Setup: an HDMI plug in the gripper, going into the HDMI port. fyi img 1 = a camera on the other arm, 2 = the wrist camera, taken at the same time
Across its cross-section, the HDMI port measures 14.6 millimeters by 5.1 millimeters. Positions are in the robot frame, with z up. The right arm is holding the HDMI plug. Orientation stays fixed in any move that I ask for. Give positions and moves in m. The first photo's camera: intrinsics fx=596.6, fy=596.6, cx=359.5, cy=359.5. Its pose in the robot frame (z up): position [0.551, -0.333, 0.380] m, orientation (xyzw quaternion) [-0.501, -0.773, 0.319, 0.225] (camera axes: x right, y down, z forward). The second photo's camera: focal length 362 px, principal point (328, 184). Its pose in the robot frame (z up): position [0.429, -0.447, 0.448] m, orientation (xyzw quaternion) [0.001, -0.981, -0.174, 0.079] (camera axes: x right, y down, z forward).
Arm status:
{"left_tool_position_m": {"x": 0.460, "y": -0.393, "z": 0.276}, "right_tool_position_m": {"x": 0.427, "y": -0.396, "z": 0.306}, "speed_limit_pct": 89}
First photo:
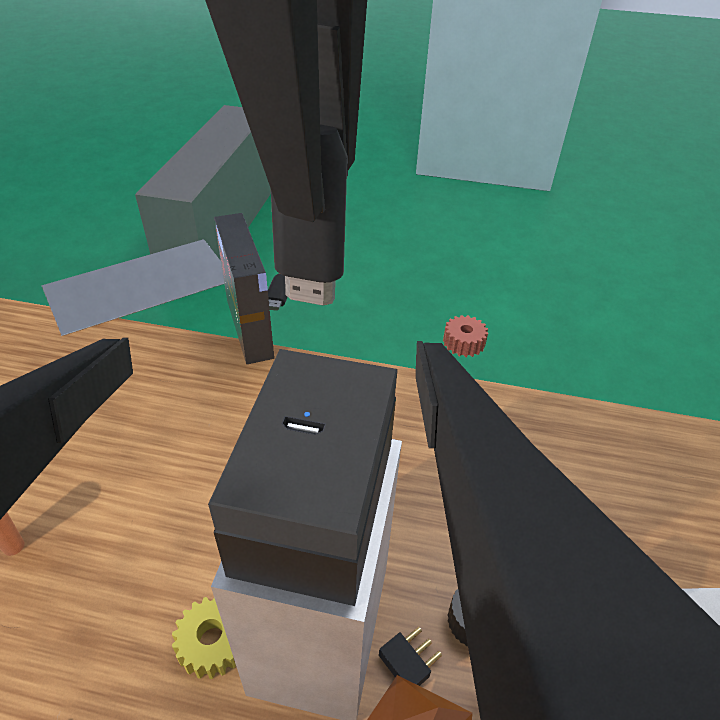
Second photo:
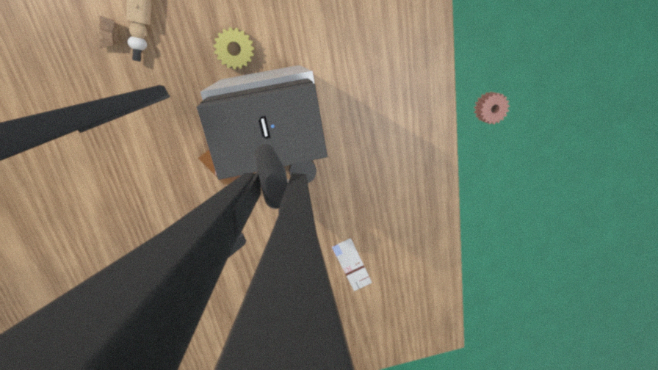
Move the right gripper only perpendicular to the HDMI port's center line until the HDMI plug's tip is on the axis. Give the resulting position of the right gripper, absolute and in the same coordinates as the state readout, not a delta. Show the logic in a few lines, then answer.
Now at {"x": 0.427, "y": -0.396, "z": 0.306}
Move by {"x": 0.001, "y": -0.004, "z": 0.000}
x: 0.427 + 0.001 = 0.428
y: -0.396 - 0.004 = -0.400
z: 0.306 + 0.000 = 0.306
Answer: {"x": 0.428, "y": -0.400, "z": 0.306}
